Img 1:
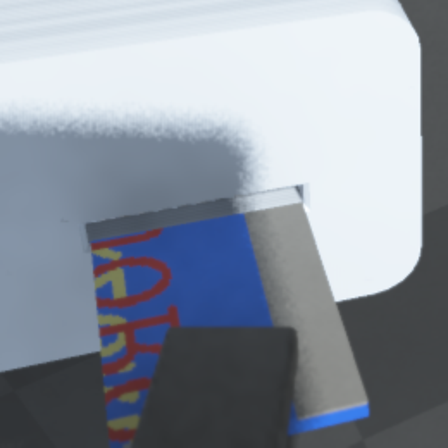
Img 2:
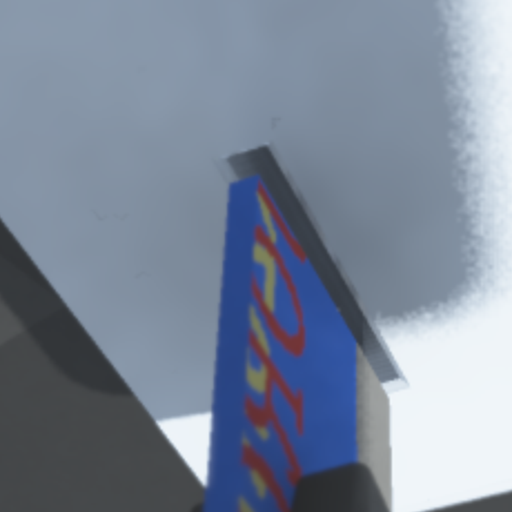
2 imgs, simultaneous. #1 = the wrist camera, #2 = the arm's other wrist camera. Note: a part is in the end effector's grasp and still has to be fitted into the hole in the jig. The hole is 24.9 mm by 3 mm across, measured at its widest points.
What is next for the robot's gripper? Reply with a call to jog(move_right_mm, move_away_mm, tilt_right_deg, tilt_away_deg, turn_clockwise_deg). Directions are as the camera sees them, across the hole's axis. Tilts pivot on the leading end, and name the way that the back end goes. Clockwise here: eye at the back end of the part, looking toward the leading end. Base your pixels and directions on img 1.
jog(0.1, -0.2, 0, 0, 0)
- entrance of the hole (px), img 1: (198, 217)
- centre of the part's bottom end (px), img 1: (199, 227)
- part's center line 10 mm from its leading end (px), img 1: (211, 284)
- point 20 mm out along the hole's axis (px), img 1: (223, 337)
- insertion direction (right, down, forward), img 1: [-0.31, -0.50, 0.81]
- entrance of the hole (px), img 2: (319, 282)
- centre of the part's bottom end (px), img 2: (315, 297)
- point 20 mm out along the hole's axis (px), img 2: (315, 501)
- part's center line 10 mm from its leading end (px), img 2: (313, 401)
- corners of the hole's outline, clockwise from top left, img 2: (224, 163), (266, 150), (400, 384), (363, 394)
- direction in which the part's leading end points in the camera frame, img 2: [-0.09, -0.70, 0.70]
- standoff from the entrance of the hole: 1.5 mm
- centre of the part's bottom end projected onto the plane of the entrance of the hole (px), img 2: (315, 282)
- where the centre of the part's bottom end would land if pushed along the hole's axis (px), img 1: (198, 219)
